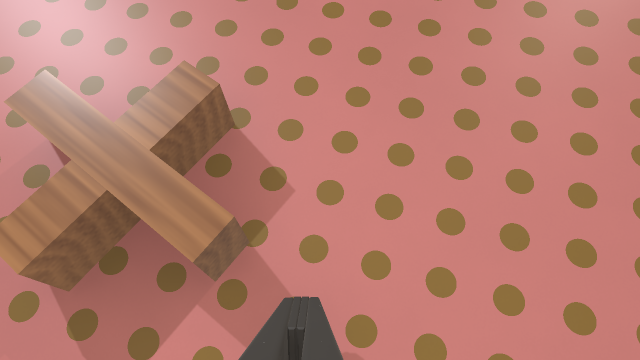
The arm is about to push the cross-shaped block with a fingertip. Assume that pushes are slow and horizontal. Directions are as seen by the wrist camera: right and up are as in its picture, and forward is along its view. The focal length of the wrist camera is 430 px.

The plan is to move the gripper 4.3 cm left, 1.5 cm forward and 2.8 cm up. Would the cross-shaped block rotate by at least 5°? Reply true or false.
false

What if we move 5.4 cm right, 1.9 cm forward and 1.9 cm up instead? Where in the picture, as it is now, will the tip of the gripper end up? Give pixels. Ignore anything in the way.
(446, 250)

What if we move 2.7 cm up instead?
(302, 236)

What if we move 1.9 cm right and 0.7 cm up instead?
(358, 295)
